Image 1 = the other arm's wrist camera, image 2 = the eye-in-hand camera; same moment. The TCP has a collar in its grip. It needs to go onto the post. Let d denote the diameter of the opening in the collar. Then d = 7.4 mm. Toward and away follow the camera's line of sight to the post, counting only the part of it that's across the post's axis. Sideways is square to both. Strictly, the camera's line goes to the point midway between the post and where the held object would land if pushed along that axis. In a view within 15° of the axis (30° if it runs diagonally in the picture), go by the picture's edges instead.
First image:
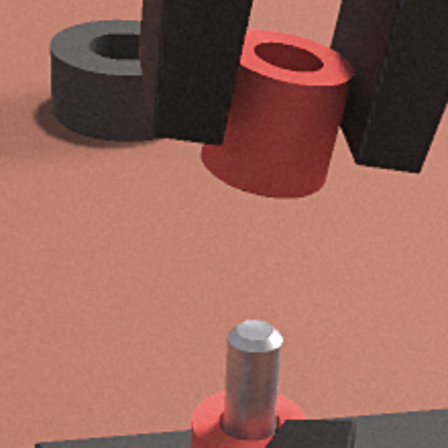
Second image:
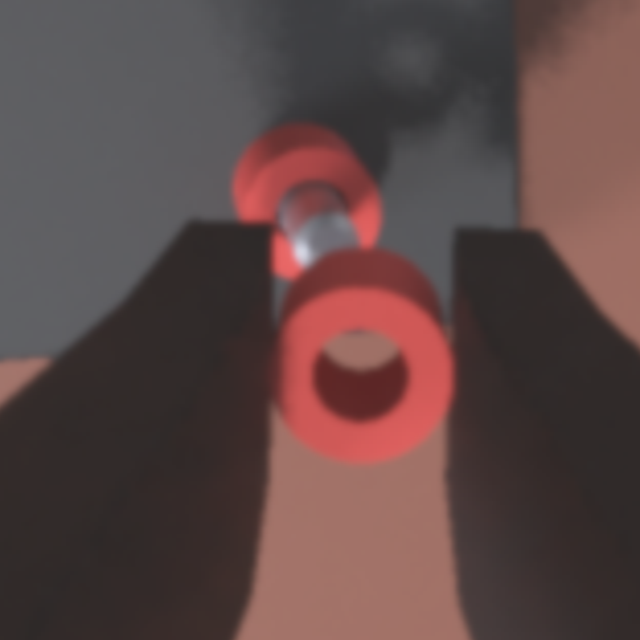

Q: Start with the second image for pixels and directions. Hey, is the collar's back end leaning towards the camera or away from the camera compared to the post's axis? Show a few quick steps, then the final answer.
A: Leading end at [361, 325]
10 mm back along its center line: [360, 363]
If it were straight, that would be at [380, 364]
The difference has a component of 9.0 px towards the camera
At about 12.39 px/mm, that's 9.0 / 12.39 = 0.7 mm
Its back end leans asin(0.7 / 10) = 4° that way, so its leading end points away from the camera
Answer: Towards
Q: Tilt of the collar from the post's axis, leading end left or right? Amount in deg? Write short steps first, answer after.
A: Leading end at [361, 325]
10 mm back along its center line: [360, 363]
If it were straight, that would be at [380, 364]
The difference has a component of 17.4 px left
At about 13.16 px/mm, that's 17.4 / 13.16 = 1.3 mm
Its back end leans asin(1.3 / 10) = 7° that way, so its leading end points right
Answer: 7 degrees right
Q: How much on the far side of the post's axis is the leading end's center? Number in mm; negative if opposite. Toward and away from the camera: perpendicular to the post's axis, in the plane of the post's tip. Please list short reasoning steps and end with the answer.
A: The second image: leading end at [361, 325], post at [329, 248]
The first image: leading end at [262, 169], post at [255, 330]
Let g be the gap along the axis, d the offset away from the second image's camera, and s the offset to the right in the second image
s ≈ -0.5 mm
In the second image it looks 6.8 mm out along the axis: 0.29 g + 0.96 d = 6.8
In the first image it looks 17.3 mm out along the axis: 0.84 g + 0.44 d - 0.32 s = 17.3
Solving: g = 19.8 mm, d = 1.1 mm
Answer: 1.1
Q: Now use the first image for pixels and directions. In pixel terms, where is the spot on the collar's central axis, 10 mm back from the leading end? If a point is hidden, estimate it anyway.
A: [282, 83]
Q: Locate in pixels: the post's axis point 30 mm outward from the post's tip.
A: [270, 85]
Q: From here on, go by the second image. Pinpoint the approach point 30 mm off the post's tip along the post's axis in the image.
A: [380, 350]
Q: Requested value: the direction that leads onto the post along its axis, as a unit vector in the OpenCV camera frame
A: [-0.13, -0.17, 0.98]
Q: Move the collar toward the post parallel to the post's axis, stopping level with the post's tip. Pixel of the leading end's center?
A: [329, 260]
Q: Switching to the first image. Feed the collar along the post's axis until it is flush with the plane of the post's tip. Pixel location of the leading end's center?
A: [253, 324]
